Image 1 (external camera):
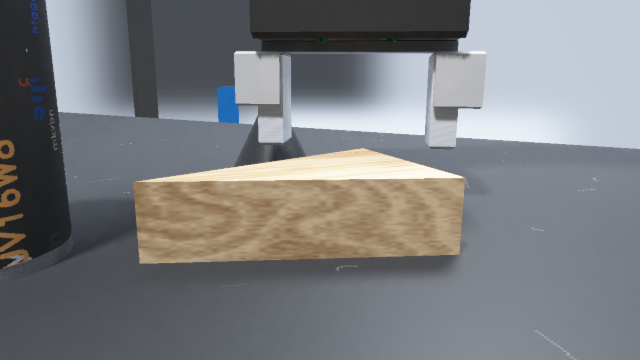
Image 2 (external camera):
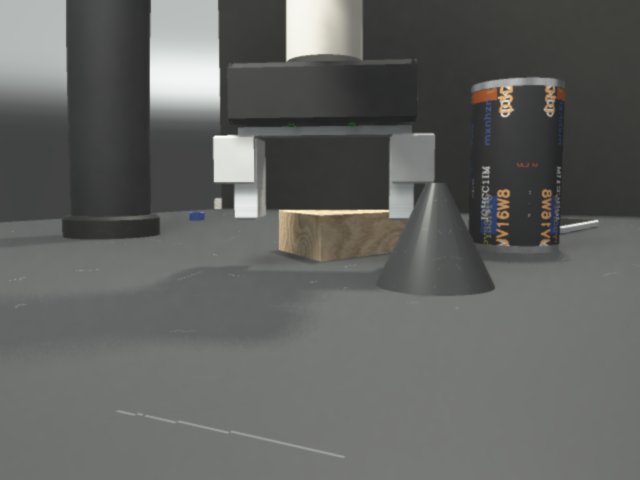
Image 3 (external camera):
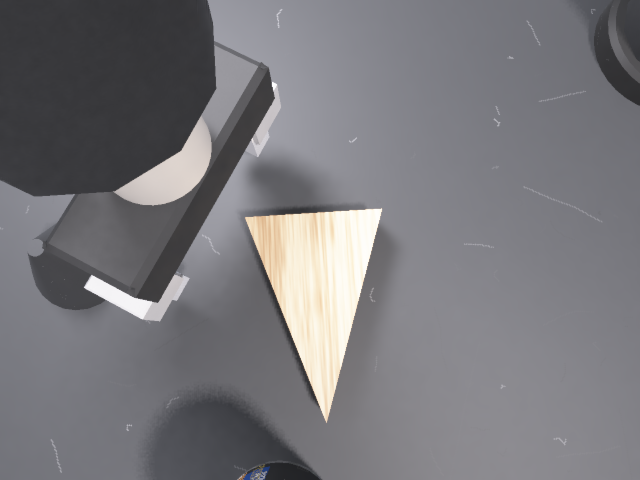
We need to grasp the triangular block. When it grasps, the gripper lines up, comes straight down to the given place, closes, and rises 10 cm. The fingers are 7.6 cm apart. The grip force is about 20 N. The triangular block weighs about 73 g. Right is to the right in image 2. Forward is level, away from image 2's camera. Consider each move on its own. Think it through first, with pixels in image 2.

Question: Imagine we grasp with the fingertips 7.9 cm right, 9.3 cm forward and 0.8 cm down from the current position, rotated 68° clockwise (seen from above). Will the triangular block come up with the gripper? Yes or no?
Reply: Open fingertips: (407, 220) and (452, 226)
Their height above the table: 2.0 cm
Way in: clear.
The fingers overlap it by 1.0 cm from their tips.
Width at the pads: 1.1 cm
Once gripped, the pads press on it about 20° from head-on.
Weight: about 73 g
Center of mass: (345, 232), 6.4 cm horizontally from the middle of where it's gripped
The pads can hold that.
Answer: Yes

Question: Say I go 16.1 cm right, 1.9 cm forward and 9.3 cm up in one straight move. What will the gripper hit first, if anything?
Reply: Path of the gripper's tip: (324, 219) to (586, 64)
Height above the table: 2.8 cm to 12.2 cm
Nothing is in the way.
Answer: Nothing

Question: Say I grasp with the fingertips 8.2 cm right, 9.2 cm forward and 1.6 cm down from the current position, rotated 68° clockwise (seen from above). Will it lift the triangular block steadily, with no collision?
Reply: Open fingertips: (412, 229) and (458, 237)
Their height above the table: 1.2 cm
Way in: clear.
The fingers overlap it by 1.7 cm from their tips.
Width at the pads: 0.8 cm
Once gripped, the pads press on it about 20° from head-on.
Weight: about 73 g
Center of mass: (345, 232), 6.6 cm horizontally from the middle of where it's gripped
The pads can hold that.
Answer: Yes.

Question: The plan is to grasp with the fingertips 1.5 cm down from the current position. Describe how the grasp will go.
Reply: Open fingertips: (262, 243) and (388, 245)
Their height above the table: 1.3 cm
Way in: clear.
Between the pads: nothing. They close 1.0 cm to the side of it.
Answer: The fingers miss it, and close on air.

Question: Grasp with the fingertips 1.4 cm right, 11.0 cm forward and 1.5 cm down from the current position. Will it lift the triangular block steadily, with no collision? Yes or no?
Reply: Open fingertips: (293, 230) and (390, 230)
Their height above the table: 1.3 cm
Way in: a finger hits the triangular block at (392, 211).
Answer: No
